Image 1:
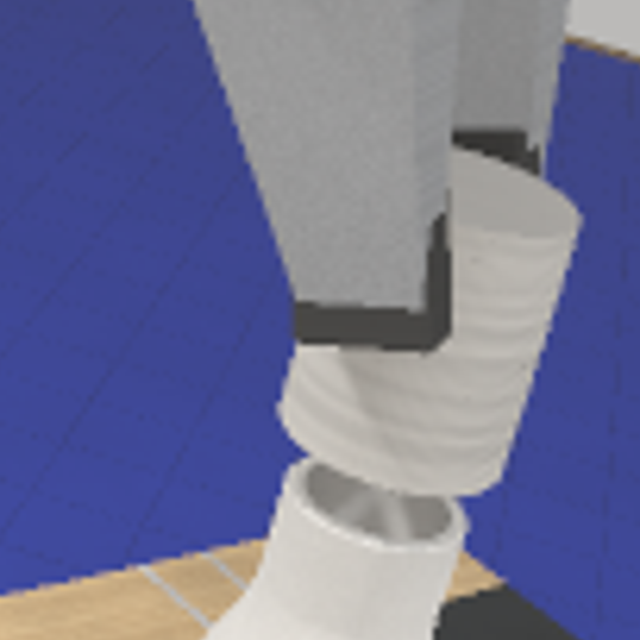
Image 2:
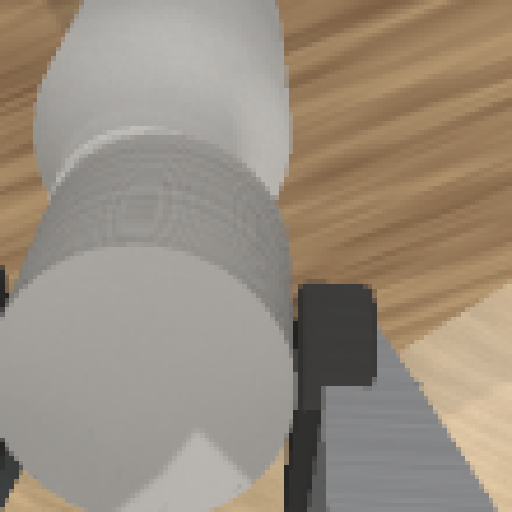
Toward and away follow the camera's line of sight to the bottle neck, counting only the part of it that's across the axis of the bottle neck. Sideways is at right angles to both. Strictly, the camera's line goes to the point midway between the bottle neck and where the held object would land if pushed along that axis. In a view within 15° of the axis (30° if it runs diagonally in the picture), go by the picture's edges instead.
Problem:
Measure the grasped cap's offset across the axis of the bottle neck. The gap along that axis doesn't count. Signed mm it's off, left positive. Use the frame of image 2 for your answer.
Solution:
-2.7 mm

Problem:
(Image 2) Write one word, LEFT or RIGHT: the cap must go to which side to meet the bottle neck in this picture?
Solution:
LEFT
